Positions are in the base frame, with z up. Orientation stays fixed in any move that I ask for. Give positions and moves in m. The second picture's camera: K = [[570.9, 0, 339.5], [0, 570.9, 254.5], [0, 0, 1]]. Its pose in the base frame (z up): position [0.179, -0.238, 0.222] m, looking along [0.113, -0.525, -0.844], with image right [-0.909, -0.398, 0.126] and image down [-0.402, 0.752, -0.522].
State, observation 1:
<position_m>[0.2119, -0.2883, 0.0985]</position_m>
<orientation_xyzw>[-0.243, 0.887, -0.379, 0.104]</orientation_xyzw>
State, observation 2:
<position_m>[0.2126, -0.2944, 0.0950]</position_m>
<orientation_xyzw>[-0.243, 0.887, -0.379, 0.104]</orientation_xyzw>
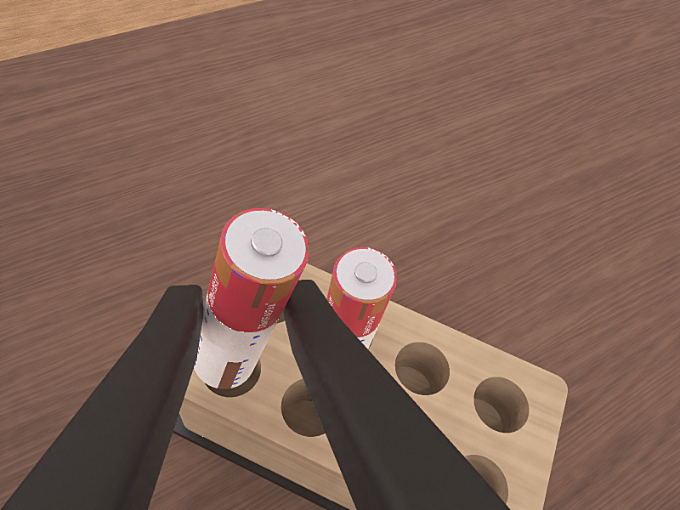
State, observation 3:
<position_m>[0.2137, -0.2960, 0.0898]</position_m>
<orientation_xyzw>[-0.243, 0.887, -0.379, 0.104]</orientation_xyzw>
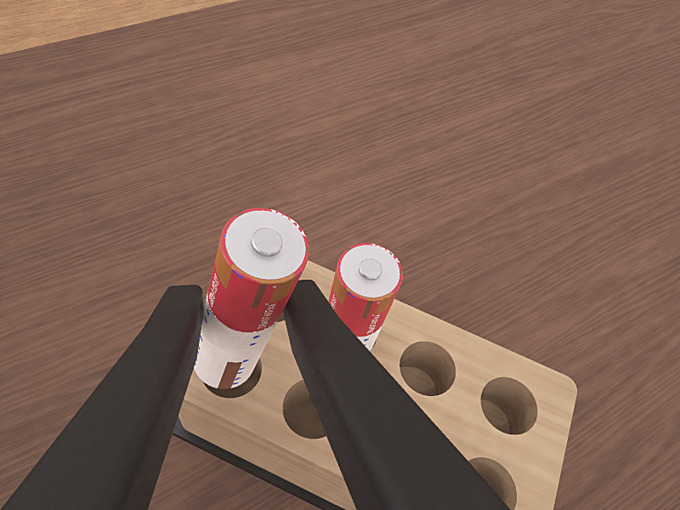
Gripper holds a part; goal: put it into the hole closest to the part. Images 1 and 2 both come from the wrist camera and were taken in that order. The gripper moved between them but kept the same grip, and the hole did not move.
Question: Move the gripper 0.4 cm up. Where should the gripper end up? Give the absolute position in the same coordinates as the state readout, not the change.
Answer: [0.2137, -0.2960, 0.0938]
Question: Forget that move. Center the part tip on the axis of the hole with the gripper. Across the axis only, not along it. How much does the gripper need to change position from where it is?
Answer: [-0.0010, -0.0018, 0.0000]
